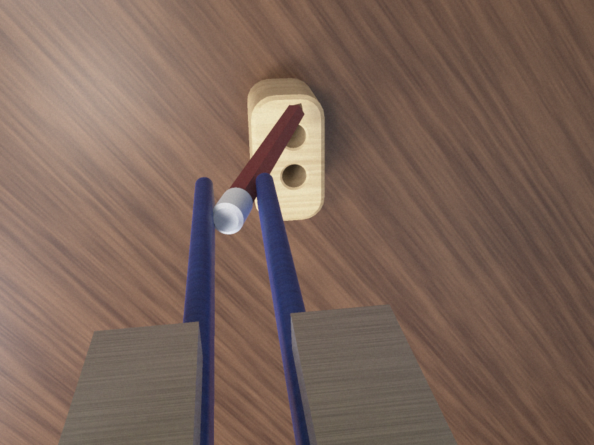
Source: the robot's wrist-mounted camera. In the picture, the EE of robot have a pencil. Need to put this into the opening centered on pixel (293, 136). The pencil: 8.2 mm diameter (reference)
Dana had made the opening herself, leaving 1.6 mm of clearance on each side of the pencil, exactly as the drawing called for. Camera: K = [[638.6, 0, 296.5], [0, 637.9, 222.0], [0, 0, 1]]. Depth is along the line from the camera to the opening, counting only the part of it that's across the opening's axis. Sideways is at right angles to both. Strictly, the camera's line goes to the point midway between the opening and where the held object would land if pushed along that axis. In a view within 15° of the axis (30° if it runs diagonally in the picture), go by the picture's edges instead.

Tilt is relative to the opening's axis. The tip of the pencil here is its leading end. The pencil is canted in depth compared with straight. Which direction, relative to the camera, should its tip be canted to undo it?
Toward the camera
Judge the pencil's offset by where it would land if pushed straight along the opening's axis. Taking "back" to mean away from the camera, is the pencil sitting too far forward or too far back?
too far forward
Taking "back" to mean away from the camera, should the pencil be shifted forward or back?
back
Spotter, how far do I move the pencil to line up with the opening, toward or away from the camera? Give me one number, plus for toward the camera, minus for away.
-15 mm
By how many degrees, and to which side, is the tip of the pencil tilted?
14° to the right
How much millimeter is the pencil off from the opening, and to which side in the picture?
9 mm to the right
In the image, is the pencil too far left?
No
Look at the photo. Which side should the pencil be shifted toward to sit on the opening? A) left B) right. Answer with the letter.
A
